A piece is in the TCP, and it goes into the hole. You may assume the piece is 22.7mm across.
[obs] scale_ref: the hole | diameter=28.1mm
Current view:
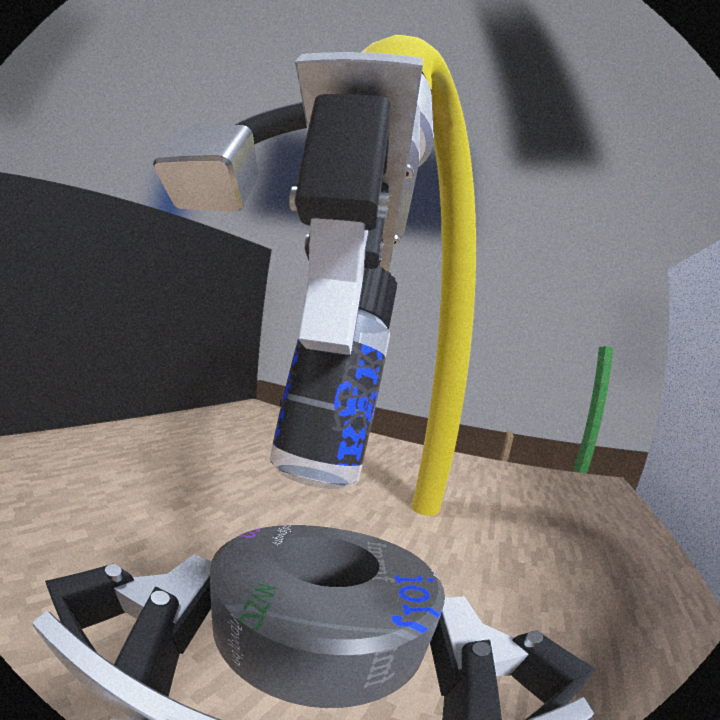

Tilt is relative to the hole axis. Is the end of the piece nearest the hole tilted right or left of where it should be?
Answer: left

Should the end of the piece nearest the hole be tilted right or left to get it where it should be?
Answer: right

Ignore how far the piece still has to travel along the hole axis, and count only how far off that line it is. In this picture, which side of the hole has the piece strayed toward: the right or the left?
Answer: It has strayed toward the left.

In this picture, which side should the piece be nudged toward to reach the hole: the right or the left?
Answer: It should be nudged toward the right.

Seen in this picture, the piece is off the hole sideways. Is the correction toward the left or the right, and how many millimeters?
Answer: Toward the right, 6.7 mm
